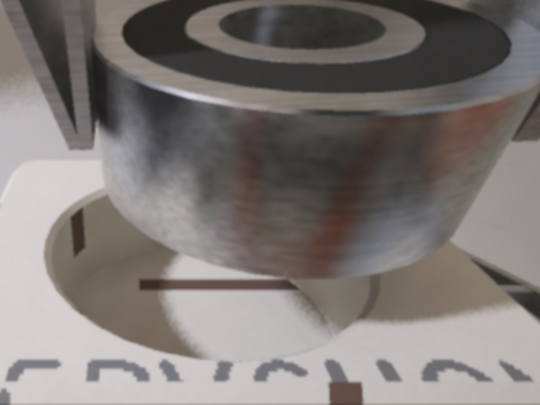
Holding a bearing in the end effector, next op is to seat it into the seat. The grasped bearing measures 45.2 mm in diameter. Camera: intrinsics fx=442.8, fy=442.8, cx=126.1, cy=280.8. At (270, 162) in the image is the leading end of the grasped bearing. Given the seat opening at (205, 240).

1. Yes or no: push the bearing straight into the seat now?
No. Tilt the bearing's rear end 6 degrees away from the viewer, pivoting on its leading end. Shift the bearing 7.1 mm to the left and 2.9 mm toward the viewer. Then slide it straight in.
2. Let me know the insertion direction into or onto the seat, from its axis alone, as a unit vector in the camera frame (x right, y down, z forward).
[0.00, 0.79, 0.61]
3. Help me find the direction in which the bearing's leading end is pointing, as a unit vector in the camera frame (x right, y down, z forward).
[0.04, 0.72, 0.69]
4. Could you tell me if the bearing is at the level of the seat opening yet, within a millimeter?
No
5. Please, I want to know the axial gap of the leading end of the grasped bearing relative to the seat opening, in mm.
11.7 mm
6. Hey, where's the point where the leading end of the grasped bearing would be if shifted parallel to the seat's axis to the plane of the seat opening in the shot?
(254, 237)
